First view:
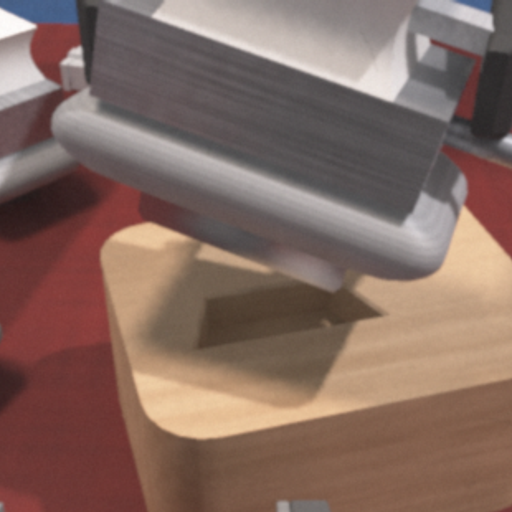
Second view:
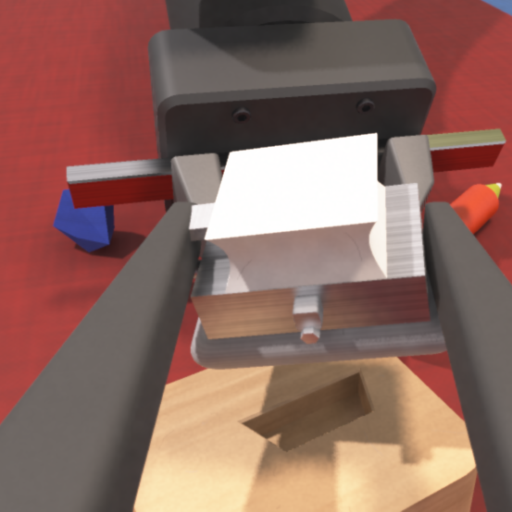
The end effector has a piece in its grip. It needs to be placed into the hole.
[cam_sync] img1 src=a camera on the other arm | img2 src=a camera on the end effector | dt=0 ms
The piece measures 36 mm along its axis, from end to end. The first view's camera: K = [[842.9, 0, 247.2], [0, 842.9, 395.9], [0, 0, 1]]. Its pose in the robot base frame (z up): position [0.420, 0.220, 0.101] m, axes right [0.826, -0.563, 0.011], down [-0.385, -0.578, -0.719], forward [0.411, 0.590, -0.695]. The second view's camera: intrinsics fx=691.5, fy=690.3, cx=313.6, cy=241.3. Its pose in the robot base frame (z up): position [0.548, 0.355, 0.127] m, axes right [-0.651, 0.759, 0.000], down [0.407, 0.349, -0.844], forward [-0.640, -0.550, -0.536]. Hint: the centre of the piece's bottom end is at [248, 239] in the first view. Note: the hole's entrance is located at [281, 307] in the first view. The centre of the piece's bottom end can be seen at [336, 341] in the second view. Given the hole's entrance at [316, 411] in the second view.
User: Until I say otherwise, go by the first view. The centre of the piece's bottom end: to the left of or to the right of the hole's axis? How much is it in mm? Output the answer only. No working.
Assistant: Left, 5 mm

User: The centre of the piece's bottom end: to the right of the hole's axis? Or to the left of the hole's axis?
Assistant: Left

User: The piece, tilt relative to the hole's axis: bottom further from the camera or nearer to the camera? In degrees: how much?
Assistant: Nearer, 4.2°

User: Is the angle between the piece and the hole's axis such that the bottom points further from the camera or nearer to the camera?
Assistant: Nearer

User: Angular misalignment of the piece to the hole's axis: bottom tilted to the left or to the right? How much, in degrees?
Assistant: Left, 12.1°

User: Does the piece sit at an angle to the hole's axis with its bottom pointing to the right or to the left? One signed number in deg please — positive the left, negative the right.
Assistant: 12.1

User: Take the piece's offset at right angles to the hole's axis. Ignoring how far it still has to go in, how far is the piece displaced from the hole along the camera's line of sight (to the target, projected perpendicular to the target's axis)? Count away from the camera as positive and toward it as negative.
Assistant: -4 mm

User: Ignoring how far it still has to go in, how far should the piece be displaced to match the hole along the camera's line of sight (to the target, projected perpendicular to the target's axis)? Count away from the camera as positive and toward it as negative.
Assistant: +4 mm

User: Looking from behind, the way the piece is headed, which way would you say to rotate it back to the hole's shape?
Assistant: Counterclockwise.

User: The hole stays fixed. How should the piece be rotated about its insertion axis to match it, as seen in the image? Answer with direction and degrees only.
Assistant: counterclockwise 35.7 degrees
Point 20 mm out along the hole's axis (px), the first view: [287, 178]
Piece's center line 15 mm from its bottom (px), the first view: [278, 125]
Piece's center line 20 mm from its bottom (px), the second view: [316, 261]
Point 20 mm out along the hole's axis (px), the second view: [316, 330]
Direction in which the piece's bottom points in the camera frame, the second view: [0.19, 0.76, 0.62]
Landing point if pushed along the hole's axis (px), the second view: [334, 394]
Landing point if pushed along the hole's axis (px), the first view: [247, 323]
